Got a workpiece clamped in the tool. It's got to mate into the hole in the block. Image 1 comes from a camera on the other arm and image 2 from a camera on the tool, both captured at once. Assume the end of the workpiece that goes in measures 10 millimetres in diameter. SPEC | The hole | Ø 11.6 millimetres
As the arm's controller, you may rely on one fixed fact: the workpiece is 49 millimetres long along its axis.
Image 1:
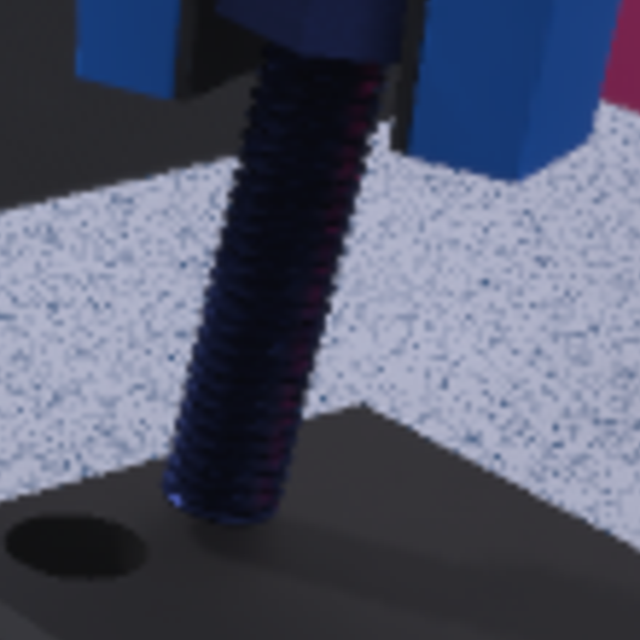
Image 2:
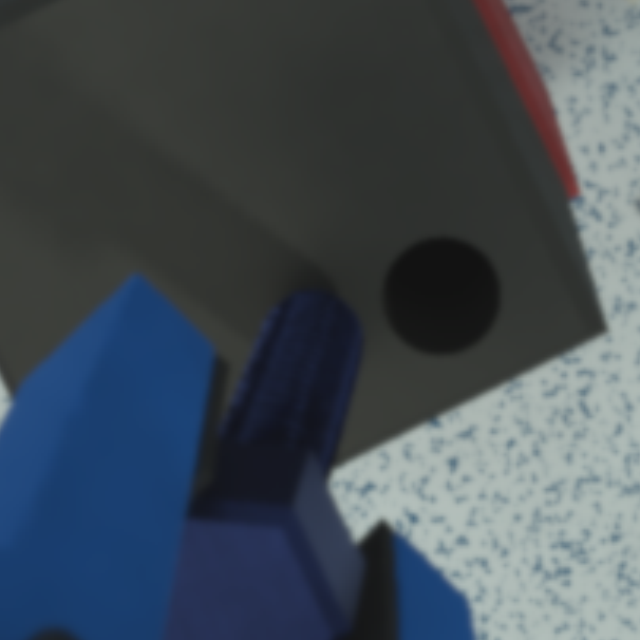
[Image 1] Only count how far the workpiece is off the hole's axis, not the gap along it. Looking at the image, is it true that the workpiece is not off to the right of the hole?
No

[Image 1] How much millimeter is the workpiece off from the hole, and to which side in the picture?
10.8 mm to the right

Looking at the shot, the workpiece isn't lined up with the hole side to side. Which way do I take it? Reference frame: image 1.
Left

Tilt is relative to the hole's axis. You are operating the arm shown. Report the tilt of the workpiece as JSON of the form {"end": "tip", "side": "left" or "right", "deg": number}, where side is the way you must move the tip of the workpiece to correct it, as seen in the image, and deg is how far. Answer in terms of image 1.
{"end": "tip", "side": "right", "deg": 5}

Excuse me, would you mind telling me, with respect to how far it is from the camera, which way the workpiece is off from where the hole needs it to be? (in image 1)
Too far from the camera

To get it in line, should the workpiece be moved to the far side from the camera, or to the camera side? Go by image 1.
To the camera side, 6.5 mm.

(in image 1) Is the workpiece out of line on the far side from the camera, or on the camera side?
On the far side from the camera, 6.5 mm.
